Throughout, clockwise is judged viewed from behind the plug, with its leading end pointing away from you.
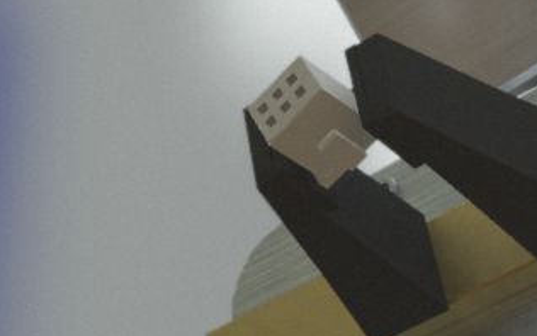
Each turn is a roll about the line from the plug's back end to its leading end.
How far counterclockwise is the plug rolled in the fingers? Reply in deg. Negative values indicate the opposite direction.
-18
